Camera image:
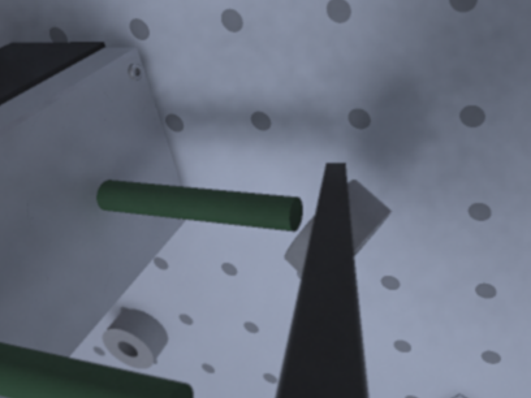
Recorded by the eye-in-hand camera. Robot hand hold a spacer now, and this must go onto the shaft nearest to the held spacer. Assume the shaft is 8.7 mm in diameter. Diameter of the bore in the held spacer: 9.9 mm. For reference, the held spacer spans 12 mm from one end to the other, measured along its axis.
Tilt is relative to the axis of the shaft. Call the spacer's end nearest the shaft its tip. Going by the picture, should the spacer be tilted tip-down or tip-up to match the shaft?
tip-down
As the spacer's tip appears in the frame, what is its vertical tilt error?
Tip tilted up
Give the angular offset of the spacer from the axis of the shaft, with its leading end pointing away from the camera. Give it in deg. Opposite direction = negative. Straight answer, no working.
-11.4
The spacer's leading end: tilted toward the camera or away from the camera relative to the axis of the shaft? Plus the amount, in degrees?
toward, 11.4 degrees
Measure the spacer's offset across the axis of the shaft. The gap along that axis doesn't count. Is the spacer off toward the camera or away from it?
toward
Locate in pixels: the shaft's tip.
(296, 214)
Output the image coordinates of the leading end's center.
(320, 218)
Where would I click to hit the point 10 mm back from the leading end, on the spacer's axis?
(352, 247)
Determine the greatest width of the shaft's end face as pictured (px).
35 px
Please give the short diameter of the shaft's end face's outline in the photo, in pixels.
13 px
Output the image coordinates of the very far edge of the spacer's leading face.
(331, 214)
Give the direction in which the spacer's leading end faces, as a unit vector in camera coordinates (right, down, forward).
[-0.74, -0.64, 0.18]
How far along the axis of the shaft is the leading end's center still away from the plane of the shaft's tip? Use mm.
8.0 mm
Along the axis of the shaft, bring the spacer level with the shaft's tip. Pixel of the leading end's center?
(289, 215)
